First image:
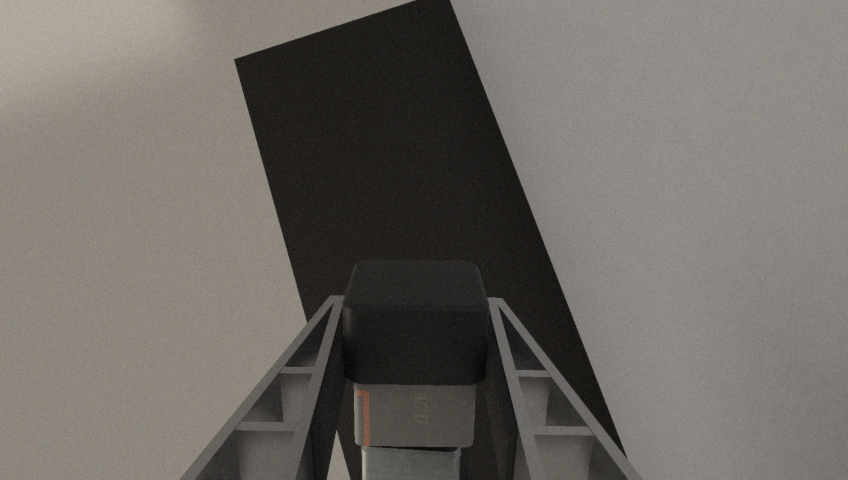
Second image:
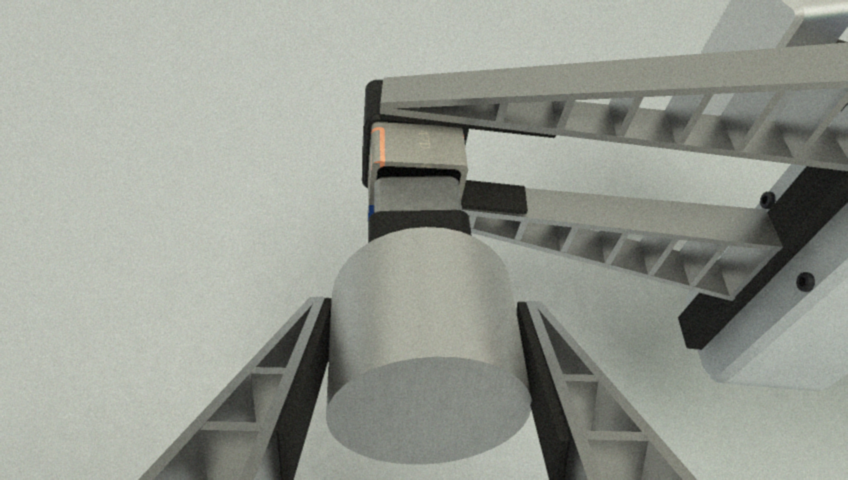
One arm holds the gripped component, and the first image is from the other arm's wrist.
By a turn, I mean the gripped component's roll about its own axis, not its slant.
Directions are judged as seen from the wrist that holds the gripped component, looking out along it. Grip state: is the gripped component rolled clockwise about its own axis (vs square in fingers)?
Yes
